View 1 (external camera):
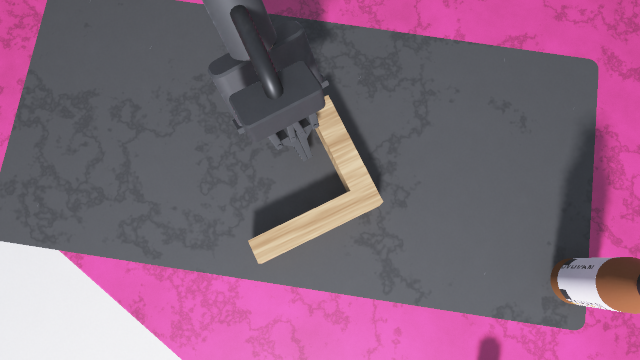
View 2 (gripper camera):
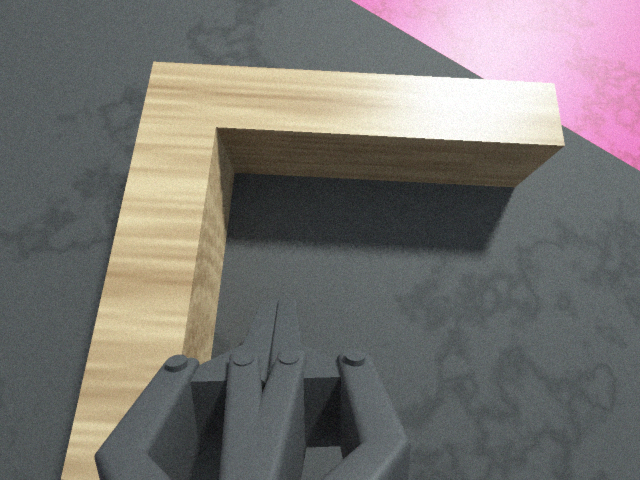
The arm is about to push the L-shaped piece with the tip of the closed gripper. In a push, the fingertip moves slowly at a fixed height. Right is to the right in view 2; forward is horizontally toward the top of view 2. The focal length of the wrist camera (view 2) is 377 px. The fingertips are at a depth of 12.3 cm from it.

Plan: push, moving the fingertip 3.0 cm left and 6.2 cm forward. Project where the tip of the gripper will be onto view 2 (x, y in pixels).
(204, 156)

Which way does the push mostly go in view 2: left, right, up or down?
up

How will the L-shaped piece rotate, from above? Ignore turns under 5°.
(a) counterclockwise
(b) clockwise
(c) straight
b

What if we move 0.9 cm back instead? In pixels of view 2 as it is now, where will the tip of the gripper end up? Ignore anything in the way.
(278, 354)
